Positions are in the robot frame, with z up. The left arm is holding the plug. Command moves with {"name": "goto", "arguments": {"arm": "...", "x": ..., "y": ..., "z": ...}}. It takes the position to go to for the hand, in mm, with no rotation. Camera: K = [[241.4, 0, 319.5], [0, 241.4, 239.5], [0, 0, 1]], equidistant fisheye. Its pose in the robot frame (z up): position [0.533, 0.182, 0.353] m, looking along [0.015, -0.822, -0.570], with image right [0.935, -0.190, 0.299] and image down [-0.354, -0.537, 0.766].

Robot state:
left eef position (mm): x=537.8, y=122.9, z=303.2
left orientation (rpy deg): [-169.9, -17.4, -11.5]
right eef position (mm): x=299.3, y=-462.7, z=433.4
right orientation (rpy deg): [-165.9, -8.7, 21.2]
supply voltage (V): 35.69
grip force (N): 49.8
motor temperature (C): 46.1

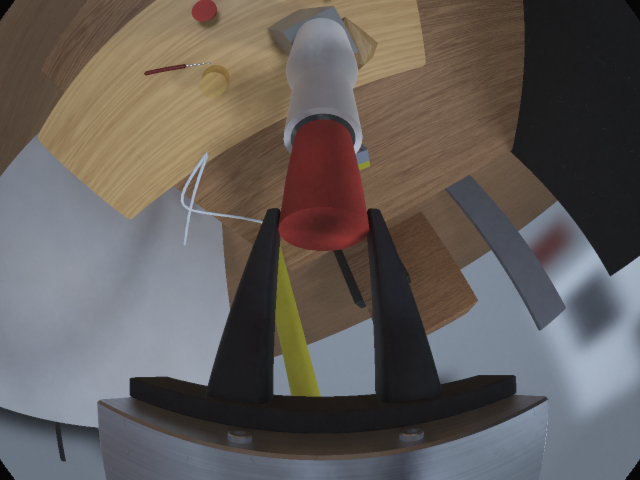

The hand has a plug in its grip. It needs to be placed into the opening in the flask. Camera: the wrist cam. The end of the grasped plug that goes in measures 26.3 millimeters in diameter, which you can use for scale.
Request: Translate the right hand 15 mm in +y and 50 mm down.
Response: {"name": "goto", "arguments": {"arm": "right", "x": 299.3, "y": -447.7, "z": 383.4}}

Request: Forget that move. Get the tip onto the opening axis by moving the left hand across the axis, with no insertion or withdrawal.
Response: {"name": "goto", "arguments": {"arm": "left", "x": 537.9, "y": 122.9, "z": 303.2}}
